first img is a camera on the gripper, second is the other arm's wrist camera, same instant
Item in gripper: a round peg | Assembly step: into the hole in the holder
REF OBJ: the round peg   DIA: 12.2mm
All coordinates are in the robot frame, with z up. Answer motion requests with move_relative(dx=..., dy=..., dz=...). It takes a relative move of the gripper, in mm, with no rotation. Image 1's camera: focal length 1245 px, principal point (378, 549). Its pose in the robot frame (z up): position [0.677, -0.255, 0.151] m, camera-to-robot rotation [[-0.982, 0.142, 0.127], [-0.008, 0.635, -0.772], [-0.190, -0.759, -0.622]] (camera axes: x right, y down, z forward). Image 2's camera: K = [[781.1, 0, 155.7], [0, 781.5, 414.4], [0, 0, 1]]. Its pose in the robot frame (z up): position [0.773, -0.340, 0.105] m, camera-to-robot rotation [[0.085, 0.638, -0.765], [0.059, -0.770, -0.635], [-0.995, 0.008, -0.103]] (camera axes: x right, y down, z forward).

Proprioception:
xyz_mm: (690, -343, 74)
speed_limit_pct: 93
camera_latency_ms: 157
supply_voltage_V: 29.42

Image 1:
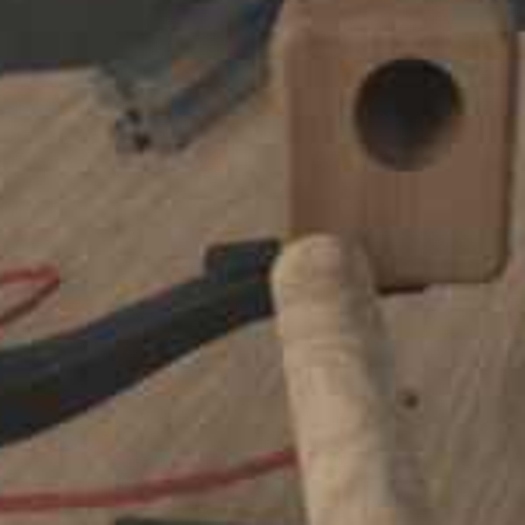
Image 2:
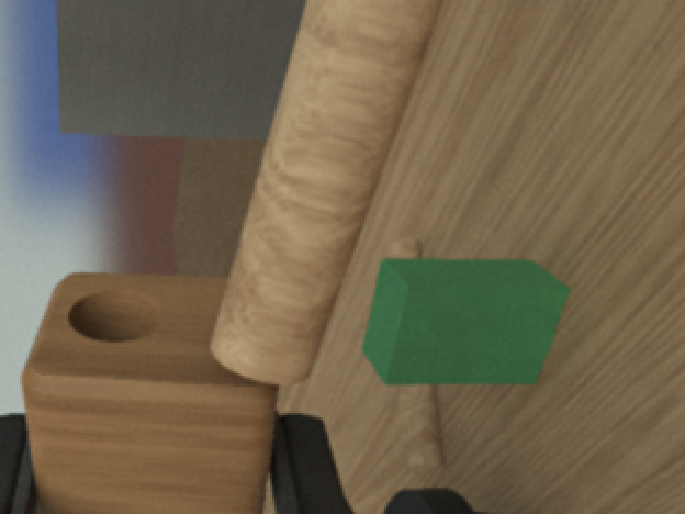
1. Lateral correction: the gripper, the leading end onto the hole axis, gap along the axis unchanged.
move_relative(dx=-14, dy=-1, dz=16)
